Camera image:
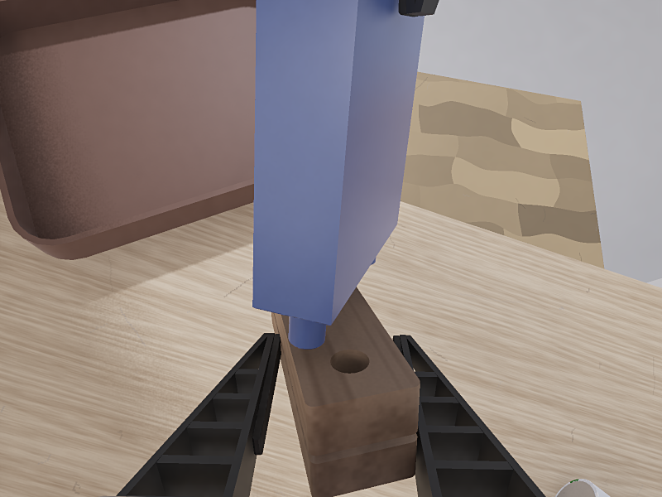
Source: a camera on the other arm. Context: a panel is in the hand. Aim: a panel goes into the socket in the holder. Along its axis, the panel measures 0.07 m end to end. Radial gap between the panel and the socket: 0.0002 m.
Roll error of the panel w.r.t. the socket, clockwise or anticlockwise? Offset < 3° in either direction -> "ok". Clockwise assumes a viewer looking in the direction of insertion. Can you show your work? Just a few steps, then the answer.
Across its leading end, its midline runs from (326, 291) to (354, 296)
Matched to the socket, that would run from (326, 294) to (353, 293)
So it's rolled about 32° clockwise
=> Clockwise
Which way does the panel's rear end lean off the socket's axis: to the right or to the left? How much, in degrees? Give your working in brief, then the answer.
Leading end at (340, 293)
50 mm back along its center line: (359, 80)
If it were straight, that would be at (334, 79)
The difference has a component of 25.2 px to the right
At about 4.76 px/mm, that's 25.2 / 4.76 = 5.3 mm
Its rear end leans asin(5.3 / 50) = 6° that way, so its leading end points to the left
=> 6° right
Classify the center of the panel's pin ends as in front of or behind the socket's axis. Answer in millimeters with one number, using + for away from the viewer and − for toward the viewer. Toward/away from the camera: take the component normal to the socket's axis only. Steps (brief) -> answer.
Leading end at (340, 293), socket at (323, 305)
Gap along the axis ≈ 1.7 mm
Pushed straight in, it lands at (340, 299)
Its miss has a component of 4.8 px away from the viewer
Scale that way ≈ 1.93 px/mm
Offset = 4.8 / 1.93 = 2.5 mm
=> 2.5
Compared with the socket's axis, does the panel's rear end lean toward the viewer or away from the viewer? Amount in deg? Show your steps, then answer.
If it were straight, the panel would be seen about 63° from end-on
It's seen about 64° from end-on
Its rear end leans 64 - 63 = 1° away from the viewer, so its leading end points toward the viewer
=> 1° away
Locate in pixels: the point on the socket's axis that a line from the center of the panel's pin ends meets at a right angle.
(323, 299)
